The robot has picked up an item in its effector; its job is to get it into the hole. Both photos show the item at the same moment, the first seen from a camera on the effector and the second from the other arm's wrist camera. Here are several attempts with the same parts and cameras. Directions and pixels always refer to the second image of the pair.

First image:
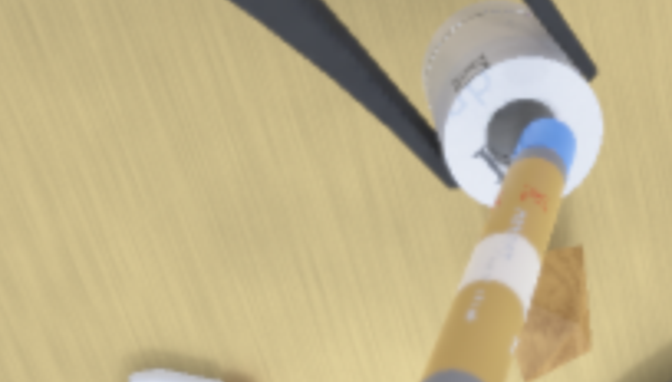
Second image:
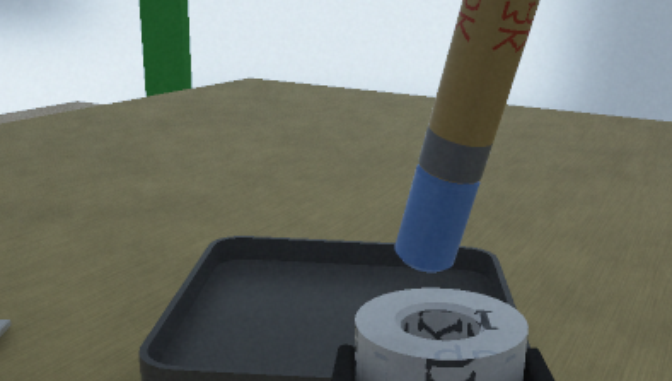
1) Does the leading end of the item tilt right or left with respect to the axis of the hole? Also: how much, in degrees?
Left, 13°
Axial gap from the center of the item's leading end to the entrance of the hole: 9.4 mm

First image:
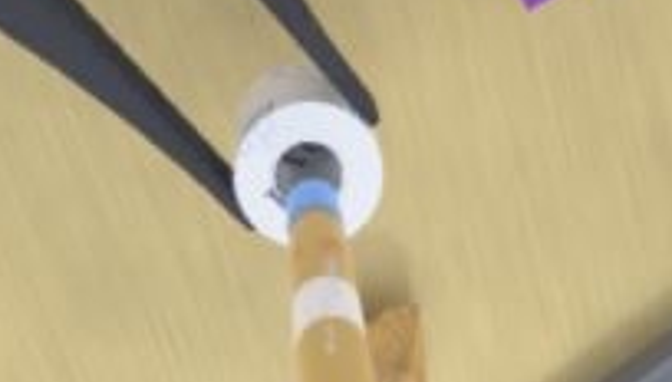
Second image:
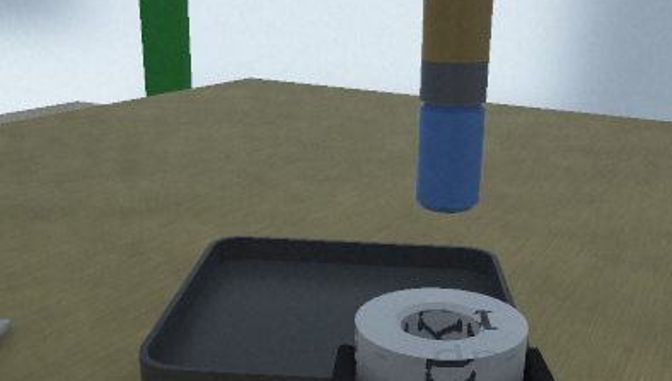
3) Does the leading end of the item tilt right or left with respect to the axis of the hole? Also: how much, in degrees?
0°
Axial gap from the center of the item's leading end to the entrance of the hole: 17.3 mm

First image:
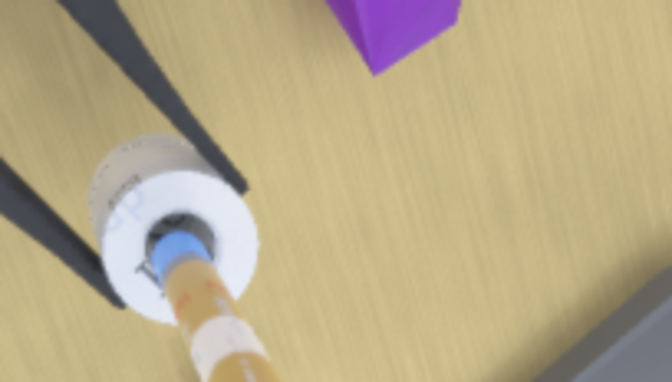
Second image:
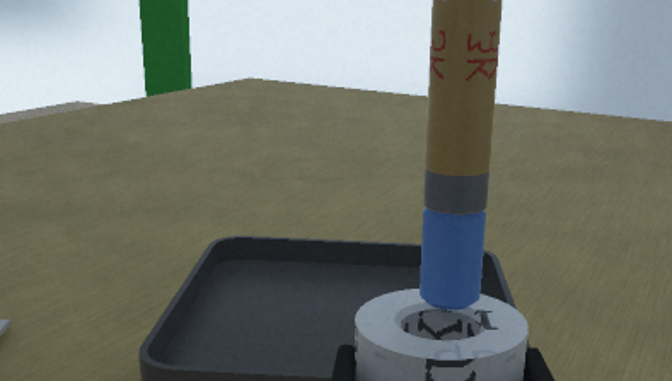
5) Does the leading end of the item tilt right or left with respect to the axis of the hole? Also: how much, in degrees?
0°
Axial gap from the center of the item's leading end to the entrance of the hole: 3.2 mm

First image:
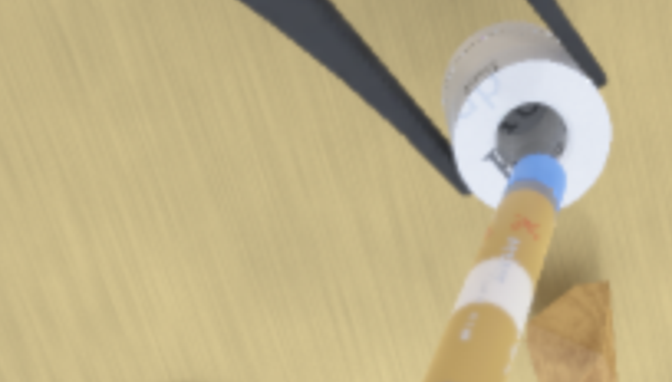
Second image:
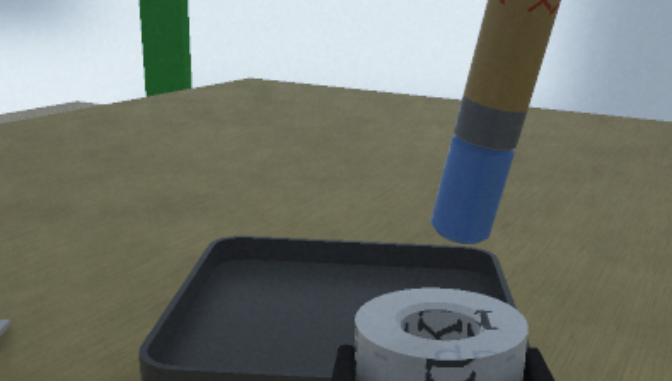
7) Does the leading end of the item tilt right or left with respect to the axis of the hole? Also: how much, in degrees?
Left, 11°
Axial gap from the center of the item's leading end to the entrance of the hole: 12.6 mm

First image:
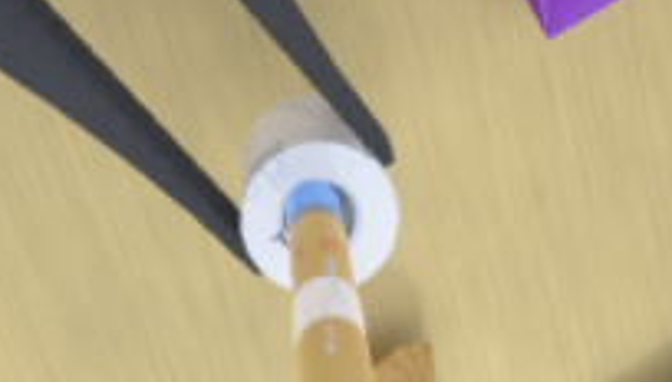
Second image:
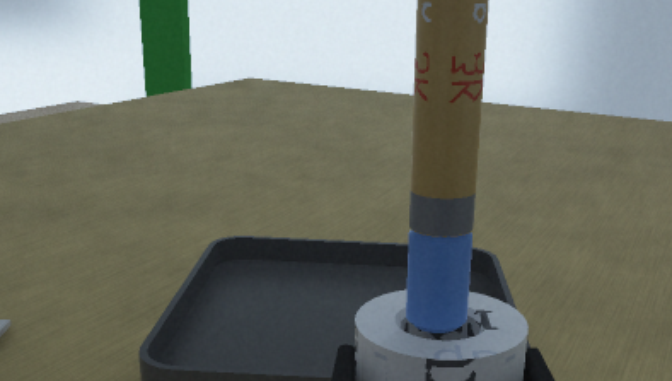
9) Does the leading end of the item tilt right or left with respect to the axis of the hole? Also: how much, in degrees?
0°
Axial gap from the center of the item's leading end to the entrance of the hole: 0.9 mm
